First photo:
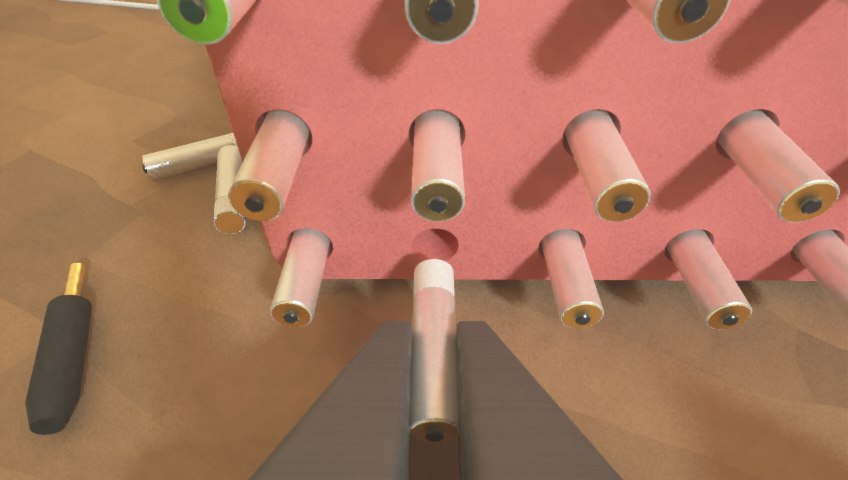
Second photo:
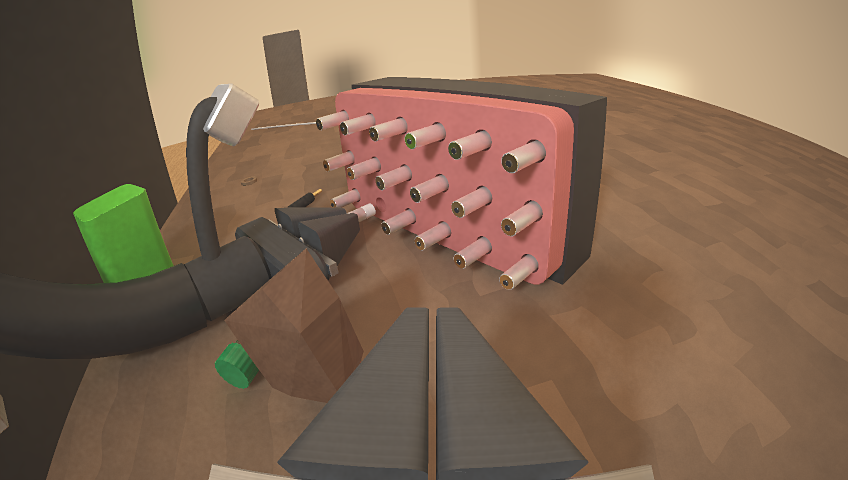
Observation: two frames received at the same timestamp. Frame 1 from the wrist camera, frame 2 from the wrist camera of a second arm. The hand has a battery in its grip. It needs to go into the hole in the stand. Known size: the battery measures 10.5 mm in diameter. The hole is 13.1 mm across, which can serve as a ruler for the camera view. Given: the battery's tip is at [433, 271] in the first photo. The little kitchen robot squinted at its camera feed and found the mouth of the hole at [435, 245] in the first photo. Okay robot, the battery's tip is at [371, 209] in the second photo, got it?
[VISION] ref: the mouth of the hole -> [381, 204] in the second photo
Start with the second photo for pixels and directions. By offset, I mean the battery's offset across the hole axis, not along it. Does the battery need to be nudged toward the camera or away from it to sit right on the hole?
Toward it

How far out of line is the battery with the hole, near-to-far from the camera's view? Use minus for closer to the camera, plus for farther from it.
+1 mm
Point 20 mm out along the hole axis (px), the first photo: [436, 301]
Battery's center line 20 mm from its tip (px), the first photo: [434, 333]
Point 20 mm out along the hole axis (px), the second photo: [361, 213]
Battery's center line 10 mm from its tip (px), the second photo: [362, 213]
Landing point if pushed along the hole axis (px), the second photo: [380, 205]
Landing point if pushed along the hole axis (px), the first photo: [433, 247]
